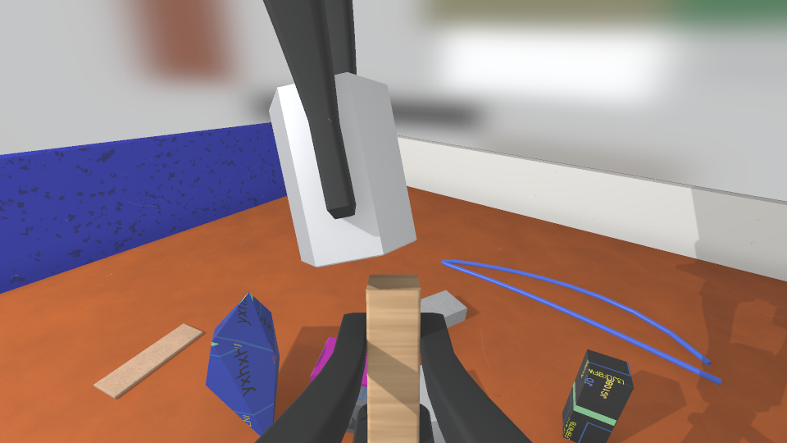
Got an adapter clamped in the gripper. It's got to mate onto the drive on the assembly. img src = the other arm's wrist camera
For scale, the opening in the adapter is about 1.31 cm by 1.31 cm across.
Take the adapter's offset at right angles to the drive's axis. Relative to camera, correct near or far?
Far

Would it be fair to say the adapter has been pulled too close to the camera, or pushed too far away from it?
pulled

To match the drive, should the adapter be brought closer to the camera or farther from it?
Farther

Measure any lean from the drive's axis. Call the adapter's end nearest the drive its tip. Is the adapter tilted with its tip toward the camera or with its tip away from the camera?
It's tilted 4° with its tip toward the camera.

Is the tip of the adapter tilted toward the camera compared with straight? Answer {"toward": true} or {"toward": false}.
{"toward": true}

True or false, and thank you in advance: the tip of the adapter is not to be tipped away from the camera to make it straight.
False

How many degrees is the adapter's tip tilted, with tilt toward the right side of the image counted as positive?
11°

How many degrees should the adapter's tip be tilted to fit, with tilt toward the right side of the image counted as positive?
-11°

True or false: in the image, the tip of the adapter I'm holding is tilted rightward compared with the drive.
True

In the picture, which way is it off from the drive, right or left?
left

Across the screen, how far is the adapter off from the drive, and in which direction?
8.4 mm to the left

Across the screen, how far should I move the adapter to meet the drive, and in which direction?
8.4 mm to the right
